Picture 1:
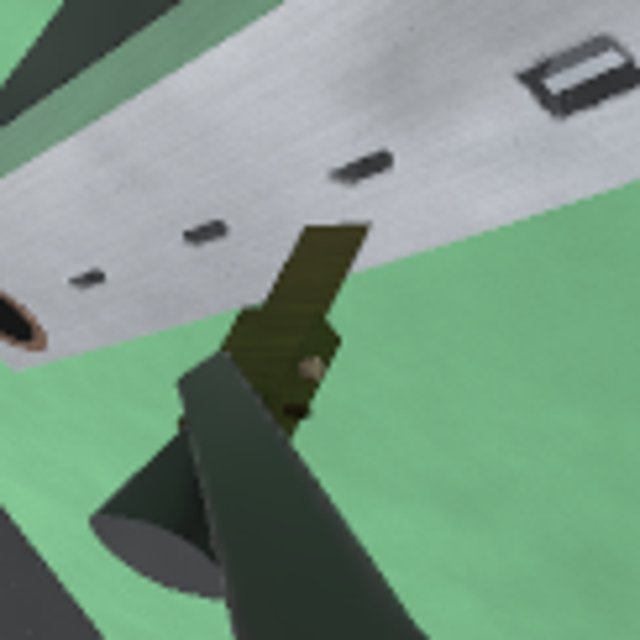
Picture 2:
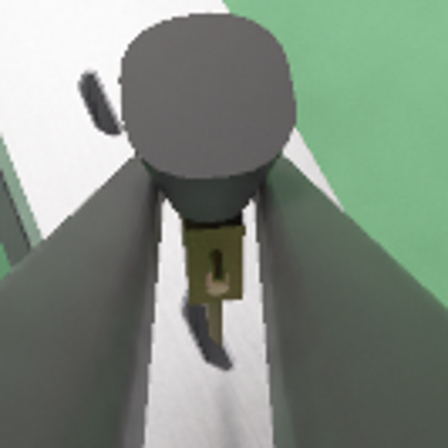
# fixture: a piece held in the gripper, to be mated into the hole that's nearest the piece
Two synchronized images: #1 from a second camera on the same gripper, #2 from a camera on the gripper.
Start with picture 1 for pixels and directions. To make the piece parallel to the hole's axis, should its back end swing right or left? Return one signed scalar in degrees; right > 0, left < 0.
-2

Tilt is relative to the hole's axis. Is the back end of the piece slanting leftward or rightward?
It slants rightward.

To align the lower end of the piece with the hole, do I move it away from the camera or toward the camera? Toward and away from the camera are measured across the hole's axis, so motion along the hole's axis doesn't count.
Away

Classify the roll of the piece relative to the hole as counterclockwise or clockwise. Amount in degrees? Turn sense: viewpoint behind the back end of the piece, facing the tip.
Clockwise, 17 degrees

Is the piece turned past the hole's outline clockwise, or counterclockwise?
clockwise
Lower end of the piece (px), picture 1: (340, 228)
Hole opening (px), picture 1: (363, 171)
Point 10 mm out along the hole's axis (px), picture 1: (328, 234)
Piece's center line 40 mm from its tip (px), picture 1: (181, 522)
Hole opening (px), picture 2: (204, 330)
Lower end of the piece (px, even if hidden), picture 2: (211, 308)
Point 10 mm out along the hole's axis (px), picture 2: (204, 292)
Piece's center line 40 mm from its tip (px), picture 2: (207, 120)
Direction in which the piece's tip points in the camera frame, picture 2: [0.01, 0.63, 0.78]
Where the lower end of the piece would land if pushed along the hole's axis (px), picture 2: (211, 344)
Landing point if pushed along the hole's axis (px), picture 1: (373, 167)
